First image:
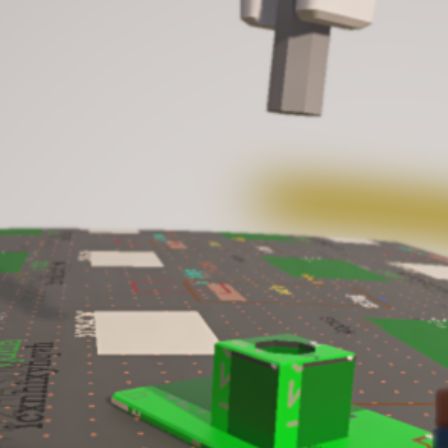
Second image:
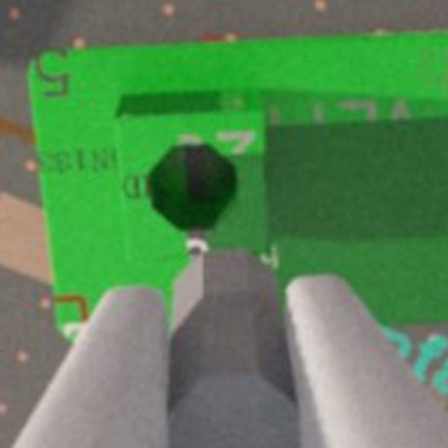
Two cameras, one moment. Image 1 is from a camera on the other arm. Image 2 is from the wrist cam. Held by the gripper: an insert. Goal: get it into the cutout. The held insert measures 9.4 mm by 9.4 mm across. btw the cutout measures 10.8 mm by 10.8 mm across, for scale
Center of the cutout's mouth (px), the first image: (284, 347)
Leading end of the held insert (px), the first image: (294, 113)
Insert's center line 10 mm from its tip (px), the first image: (300, 57)
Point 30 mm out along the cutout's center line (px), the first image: (299, 178)
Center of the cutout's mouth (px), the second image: (194, 187)
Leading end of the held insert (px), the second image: (226, 298)
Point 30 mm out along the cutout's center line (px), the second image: (192, 261)
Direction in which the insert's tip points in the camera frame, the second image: [-0.07, -0.39, 0.92]
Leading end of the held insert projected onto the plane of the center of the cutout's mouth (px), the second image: (220, 188)
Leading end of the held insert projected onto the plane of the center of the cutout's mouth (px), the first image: (274, 343)
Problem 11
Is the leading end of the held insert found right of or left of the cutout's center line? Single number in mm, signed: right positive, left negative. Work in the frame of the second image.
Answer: 3
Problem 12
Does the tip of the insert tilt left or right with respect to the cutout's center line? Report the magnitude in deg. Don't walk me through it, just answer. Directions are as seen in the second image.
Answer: 0°
